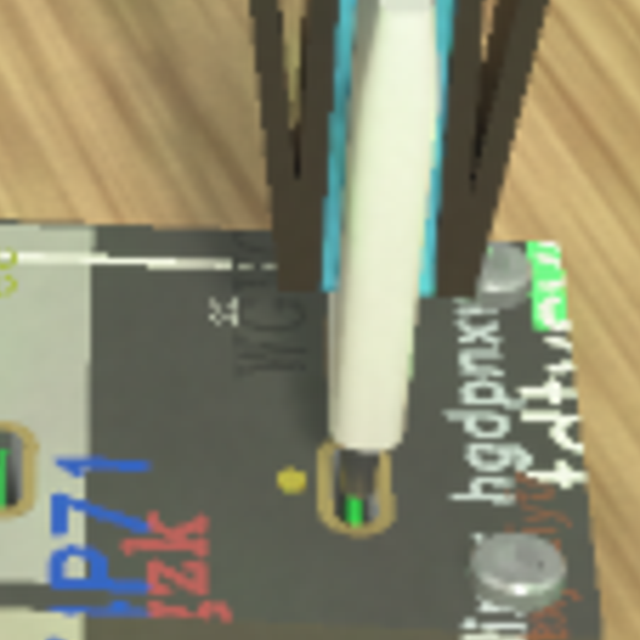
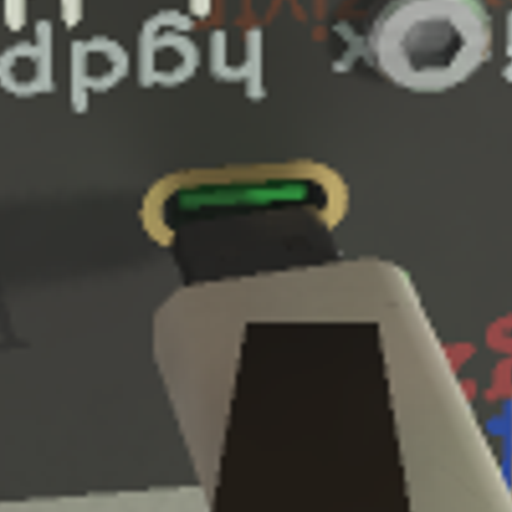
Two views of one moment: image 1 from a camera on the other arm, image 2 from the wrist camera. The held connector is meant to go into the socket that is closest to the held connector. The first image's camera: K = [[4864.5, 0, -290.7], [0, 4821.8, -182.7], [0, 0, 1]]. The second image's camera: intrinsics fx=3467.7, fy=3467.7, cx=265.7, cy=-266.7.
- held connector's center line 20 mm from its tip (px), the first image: (377, 247)
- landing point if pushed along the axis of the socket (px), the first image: (354, 484)
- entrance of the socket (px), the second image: (244, 205)
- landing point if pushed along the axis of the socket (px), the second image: (241, 205)
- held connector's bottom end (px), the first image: (356, 458)
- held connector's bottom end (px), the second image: (246, 231)
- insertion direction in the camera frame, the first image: [0.01, 0.86, 0.51]
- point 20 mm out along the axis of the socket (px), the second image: (294, 447)
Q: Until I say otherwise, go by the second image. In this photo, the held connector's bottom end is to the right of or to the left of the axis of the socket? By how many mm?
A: 0.2 mm left
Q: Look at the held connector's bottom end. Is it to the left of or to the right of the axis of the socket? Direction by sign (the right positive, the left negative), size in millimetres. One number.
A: -0.2
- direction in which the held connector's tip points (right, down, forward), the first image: [0.01, 0.79, 0.61]
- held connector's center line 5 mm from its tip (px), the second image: (269, 286)
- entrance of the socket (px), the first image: (354, 485)
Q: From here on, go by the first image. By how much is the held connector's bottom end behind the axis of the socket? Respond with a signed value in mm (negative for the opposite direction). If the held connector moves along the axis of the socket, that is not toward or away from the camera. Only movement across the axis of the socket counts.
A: +0.2
